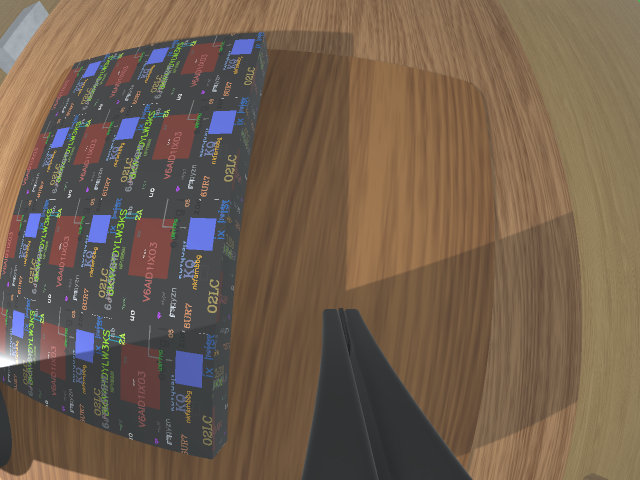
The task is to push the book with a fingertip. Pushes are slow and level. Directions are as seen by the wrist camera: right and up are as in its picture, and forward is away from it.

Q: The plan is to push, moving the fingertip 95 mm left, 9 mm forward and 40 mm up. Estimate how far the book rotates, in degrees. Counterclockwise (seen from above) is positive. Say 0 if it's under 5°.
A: 0

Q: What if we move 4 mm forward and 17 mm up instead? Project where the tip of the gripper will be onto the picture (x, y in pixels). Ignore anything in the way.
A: [339, 286]
